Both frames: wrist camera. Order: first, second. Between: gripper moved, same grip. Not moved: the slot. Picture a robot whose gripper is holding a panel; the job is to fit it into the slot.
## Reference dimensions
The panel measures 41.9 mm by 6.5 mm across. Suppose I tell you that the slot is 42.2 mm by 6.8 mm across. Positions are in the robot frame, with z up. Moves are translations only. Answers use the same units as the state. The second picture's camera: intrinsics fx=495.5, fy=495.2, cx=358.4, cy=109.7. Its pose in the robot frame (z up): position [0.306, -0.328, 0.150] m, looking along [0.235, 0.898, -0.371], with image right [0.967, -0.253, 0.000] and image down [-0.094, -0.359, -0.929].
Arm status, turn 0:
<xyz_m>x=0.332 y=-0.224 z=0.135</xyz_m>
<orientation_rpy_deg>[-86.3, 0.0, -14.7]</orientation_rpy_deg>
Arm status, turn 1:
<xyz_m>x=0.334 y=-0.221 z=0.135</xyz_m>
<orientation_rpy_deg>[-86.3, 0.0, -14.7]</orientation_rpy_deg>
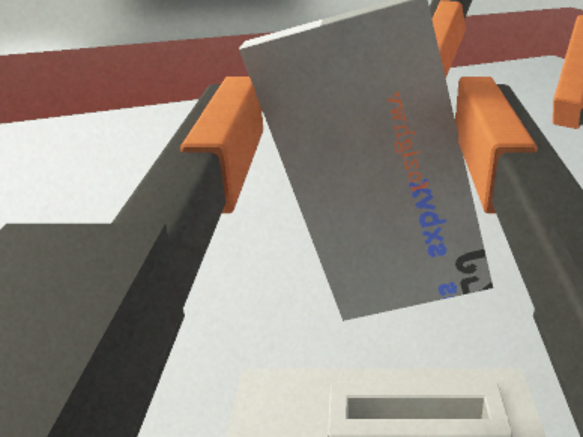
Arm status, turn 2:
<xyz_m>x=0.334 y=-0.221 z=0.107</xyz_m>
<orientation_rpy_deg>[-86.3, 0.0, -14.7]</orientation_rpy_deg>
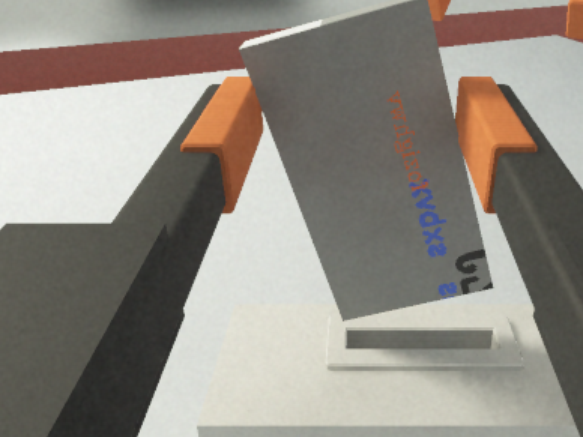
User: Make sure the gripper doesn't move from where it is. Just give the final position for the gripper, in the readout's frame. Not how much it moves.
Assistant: x=0.334 y=-0.221 z=0.107
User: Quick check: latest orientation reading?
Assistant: [-86.3, 0.0, -14.7]
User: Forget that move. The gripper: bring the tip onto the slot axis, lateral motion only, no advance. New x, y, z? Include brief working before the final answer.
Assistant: Now at x=0.334 y=-0.221 z=0.107
Move by x=0.001 y=-0.003 z=0.000
x: 0.334 + 0.001 = 0.335
y: -0.221 - 0.003 = -0.224
z: 0.107 + 0.000 = 0.107
So: x=0.335 y=-0.224 z=0.107
